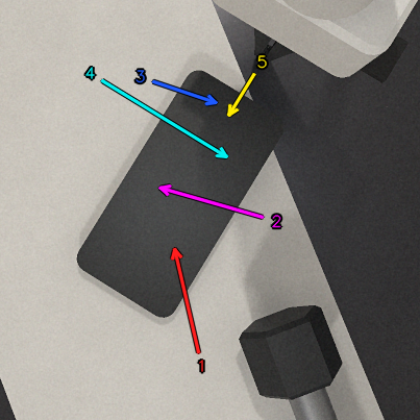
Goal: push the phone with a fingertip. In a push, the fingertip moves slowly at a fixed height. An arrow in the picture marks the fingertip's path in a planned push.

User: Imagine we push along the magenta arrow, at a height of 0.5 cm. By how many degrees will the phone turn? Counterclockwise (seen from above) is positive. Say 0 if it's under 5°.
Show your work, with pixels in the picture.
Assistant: The push goes from (262, 217) to (160, 187).
In the picture, it goes mostly left.
The center of mass is at (180, 192).
The push's line passes through the center of mass.
Pushing left, through the center of mass, slides it with almost no turn.
Answer: 0
